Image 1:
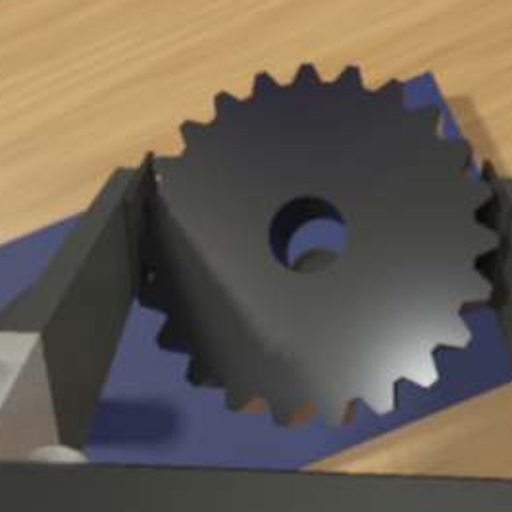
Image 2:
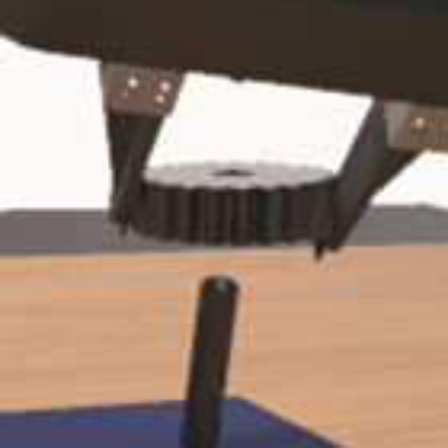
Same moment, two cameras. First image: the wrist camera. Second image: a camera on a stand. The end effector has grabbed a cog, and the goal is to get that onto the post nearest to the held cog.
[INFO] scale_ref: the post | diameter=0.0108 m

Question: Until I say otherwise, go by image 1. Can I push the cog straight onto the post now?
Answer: No. Tilt the cog's upper end 5° right, pivoting on its bottom. Shift the cog 1 mm left and 2 mm toward the bottom of the picture. Then guide it straight on.
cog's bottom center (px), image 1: (322, 253)
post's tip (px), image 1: (318, 276)
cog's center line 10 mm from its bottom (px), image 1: (312, 240)
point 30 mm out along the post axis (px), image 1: (306, 244)
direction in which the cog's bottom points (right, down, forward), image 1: [0.18, 0.25, 0.95]
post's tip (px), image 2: (220, 277)
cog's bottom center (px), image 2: (230, 229)
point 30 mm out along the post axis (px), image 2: (235, 165)
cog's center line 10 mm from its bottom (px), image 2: (231, 191)
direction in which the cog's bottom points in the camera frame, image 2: [0.03, 0.95, 0.30]
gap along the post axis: 13 mm
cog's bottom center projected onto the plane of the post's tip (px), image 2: (223, 276)
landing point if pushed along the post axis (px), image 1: (325, 266)
